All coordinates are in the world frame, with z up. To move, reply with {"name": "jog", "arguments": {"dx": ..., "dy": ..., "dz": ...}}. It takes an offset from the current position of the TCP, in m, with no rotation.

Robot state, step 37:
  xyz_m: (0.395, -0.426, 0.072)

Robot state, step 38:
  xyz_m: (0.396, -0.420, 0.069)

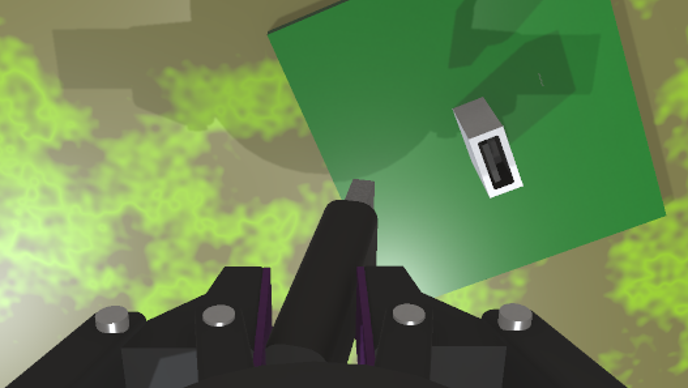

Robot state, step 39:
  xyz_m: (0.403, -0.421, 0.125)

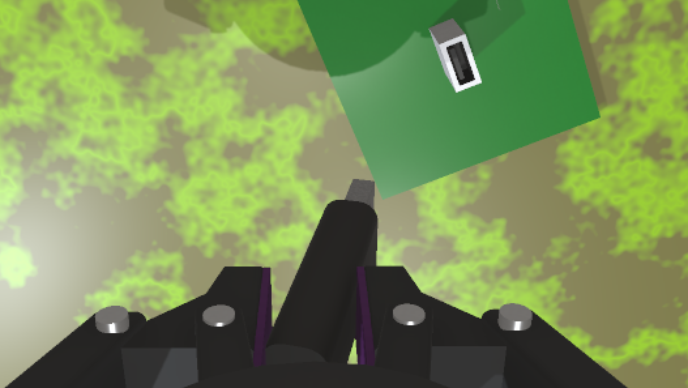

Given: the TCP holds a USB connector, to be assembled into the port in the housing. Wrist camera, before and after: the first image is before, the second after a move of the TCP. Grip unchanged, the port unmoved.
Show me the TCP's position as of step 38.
(0.396, -0.420, 0.069)
